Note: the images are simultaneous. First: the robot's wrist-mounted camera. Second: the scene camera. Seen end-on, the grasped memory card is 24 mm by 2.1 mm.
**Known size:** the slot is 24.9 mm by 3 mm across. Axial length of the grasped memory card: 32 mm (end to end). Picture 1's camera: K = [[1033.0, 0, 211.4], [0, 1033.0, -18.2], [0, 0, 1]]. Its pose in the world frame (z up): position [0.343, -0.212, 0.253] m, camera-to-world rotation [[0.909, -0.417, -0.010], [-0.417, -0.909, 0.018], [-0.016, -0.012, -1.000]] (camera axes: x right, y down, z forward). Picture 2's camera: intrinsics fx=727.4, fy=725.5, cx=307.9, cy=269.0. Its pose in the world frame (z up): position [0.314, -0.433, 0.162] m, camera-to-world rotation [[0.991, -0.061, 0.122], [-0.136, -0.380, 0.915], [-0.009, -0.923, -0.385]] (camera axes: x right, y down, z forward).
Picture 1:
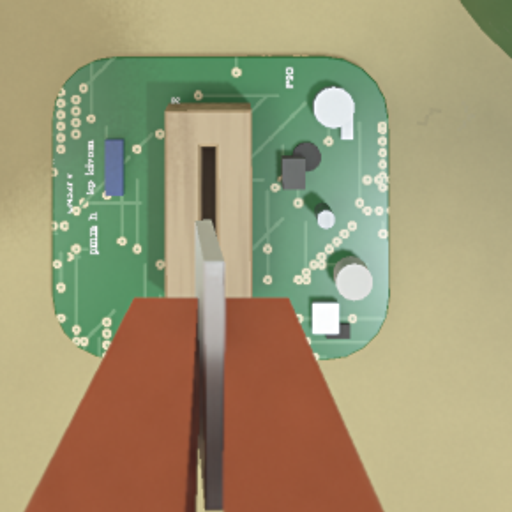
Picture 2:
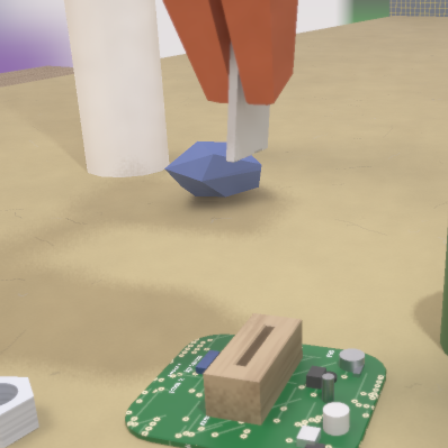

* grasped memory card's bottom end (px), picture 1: [203, 314]
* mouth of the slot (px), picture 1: [208, 214]
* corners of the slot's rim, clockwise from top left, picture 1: [200, 146], [216, 146], [216, 282], [200, 282]
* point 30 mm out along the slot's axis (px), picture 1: [204, 255]
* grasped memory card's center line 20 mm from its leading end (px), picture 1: [209, 353]
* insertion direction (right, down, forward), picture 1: [0.02, 0.01, 1.00]
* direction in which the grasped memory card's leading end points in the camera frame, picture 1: [-0.04, 0.10, 0.99]
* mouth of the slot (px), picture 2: [255, 343]
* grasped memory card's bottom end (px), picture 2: [248, 154]
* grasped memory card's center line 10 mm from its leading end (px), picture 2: [249, 115]
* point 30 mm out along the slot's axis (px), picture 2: [251, 246]
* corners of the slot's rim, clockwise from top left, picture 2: [265, 324], [274, 325], [245, 365], [234, 363]
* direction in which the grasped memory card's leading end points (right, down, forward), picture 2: [-0.07, 0.94, 0.32]
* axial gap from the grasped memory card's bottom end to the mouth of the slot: 55.7 mm
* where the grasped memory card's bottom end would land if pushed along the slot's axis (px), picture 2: [255, 345]
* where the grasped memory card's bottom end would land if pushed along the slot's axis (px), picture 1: [210, 220]
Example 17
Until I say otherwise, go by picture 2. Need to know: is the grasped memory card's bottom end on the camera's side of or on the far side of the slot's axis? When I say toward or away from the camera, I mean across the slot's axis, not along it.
camera's side
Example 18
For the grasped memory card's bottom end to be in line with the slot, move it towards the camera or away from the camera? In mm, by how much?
away, 1.2 mm
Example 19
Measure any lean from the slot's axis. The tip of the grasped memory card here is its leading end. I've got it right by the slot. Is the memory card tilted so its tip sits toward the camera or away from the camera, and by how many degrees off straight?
Tip toward the camera, 3°
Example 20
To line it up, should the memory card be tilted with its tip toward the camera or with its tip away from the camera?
Tilt it 3° with its tip away from the camera.
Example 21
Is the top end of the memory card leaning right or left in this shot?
Right.
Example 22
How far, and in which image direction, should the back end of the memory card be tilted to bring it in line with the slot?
5° to the left
